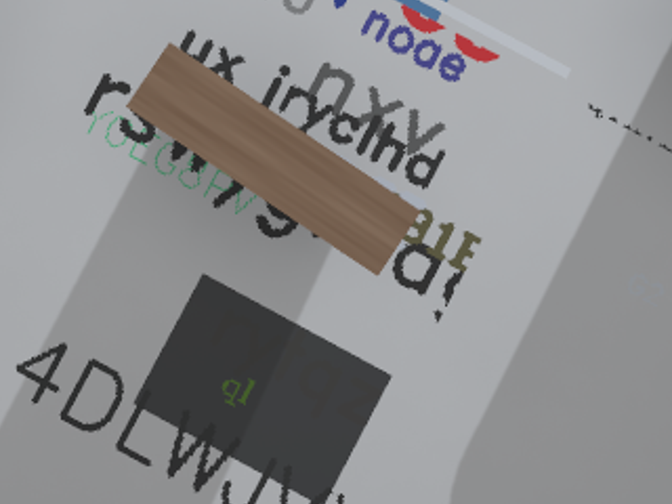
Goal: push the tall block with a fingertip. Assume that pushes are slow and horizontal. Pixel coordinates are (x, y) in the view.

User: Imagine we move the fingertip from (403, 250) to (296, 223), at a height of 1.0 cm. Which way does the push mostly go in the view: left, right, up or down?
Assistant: left

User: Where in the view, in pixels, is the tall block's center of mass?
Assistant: (264, 158)

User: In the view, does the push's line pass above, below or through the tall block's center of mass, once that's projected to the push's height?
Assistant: Below it

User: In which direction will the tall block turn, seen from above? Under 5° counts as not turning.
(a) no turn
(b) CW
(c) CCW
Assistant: b
